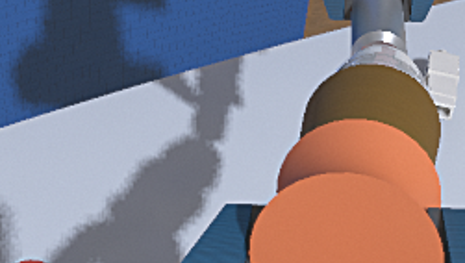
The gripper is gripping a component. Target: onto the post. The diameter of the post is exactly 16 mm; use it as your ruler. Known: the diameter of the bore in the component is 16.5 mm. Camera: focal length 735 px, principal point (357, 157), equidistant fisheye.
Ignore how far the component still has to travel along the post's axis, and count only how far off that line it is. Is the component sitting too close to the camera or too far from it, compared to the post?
Too close
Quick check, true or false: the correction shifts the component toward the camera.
False
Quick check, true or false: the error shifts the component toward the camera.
True
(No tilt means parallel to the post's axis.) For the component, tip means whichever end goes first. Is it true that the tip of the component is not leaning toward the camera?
Yes
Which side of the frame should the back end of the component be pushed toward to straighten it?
Right
